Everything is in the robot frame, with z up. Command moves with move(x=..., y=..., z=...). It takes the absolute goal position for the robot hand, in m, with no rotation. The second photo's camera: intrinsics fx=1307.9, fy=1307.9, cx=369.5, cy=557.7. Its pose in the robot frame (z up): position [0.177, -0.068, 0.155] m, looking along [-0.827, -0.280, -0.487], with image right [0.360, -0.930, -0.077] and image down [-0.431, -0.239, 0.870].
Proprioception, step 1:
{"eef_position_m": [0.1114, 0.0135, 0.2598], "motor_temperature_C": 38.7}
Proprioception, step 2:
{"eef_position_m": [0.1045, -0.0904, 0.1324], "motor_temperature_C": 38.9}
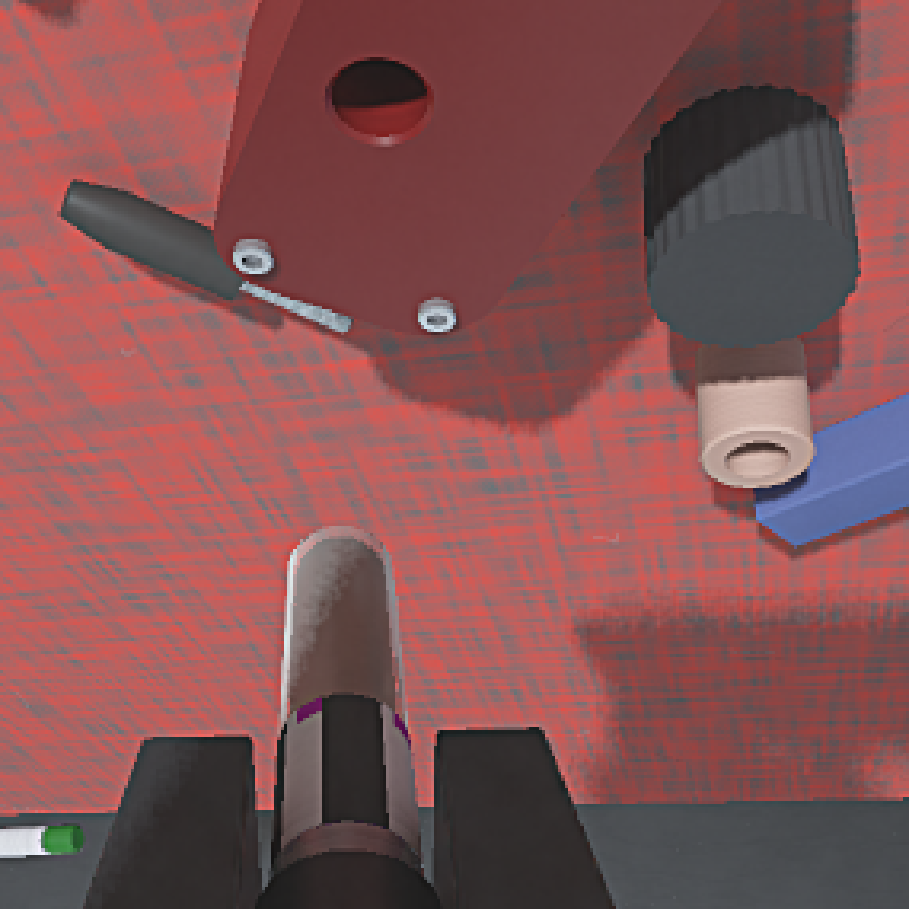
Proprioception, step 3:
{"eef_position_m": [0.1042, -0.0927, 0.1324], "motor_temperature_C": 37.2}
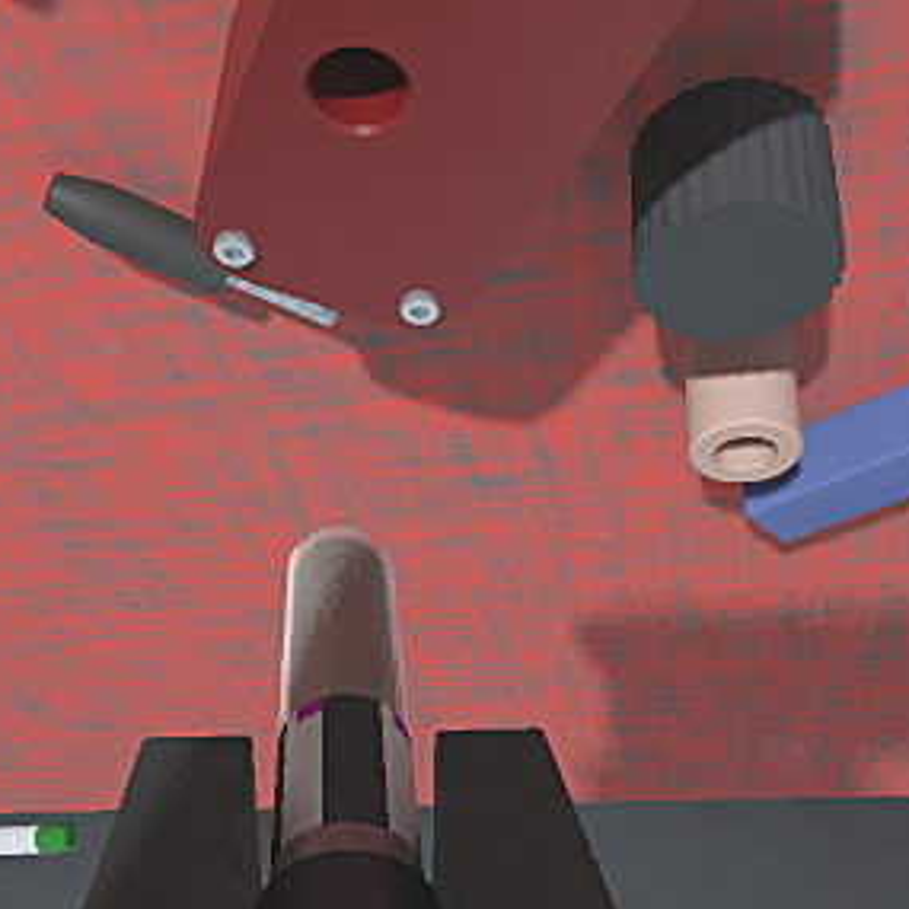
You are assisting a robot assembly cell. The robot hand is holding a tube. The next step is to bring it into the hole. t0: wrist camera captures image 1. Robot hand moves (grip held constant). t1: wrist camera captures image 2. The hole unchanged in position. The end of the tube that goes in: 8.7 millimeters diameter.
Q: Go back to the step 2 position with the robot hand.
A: move(x=0.1045, y=-0.0904, z=0.1324)
